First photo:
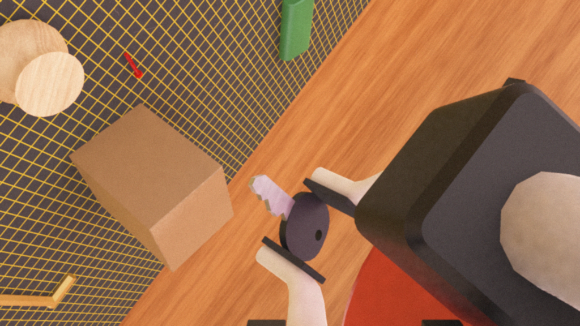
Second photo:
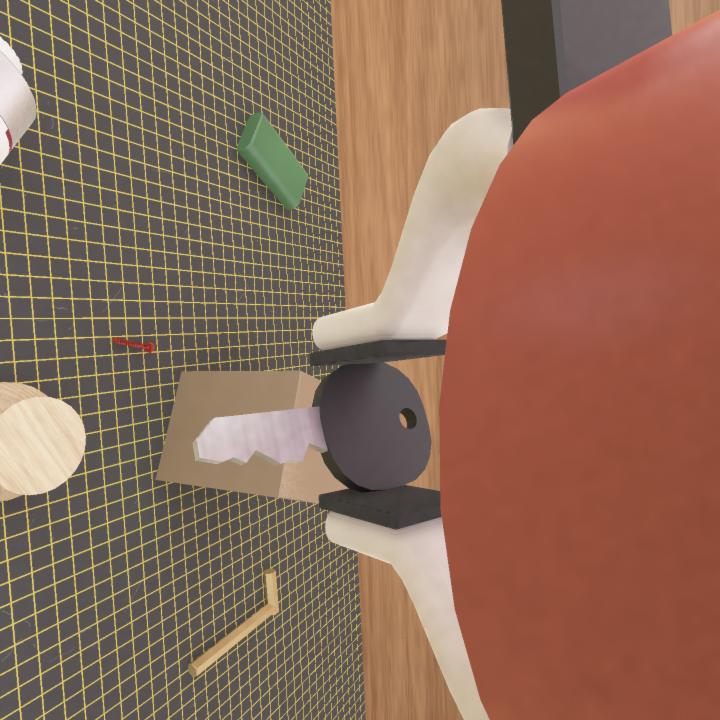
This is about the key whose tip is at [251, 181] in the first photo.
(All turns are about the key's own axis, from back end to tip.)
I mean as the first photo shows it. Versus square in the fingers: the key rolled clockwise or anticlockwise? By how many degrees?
anticlockwise, 16°
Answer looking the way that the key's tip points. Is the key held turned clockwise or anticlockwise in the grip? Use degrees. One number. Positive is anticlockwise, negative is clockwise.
-16
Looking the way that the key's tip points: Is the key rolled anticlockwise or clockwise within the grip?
clockwise
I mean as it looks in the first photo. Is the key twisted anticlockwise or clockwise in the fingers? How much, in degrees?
anticlockwise, 16°
